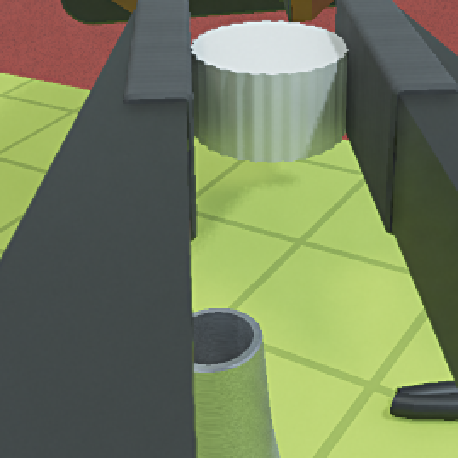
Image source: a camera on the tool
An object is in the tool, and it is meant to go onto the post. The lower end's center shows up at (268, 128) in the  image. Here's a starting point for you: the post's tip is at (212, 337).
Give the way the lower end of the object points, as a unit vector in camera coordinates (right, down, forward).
[0.02, 0.94, 0.34]
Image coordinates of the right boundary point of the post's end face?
(262, 332)
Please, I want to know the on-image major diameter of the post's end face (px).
100 px
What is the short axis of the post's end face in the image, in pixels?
63 px
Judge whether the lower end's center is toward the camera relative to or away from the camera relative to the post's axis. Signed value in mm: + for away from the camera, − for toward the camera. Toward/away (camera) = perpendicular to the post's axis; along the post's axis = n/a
1.8
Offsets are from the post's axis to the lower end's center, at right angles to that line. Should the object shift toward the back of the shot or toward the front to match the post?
Toward the front
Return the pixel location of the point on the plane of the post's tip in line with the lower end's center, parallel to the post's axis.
(286, 322)
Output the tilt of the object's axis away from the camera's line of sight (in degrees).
65°
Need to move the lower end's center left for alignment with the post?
yes
